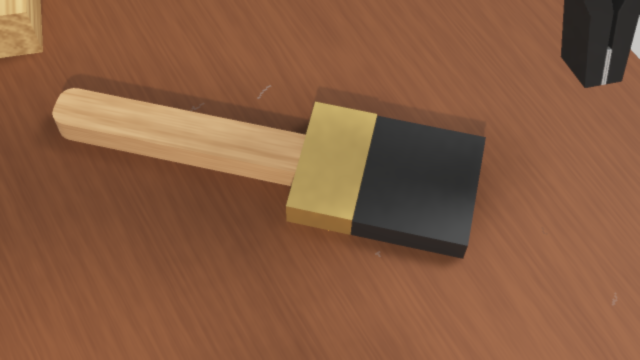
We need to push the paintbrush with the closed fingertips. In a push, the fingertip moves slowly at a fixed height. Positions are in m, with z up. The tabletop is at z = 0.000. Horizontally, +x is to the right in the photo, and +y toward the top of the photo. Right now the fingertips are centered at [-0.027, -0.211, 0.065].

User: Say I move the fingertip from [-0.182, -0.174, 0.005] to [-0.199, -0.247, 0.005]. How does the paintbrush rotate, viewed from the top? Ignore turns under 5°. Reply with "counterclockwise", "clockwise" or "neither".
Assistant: counterclockwise
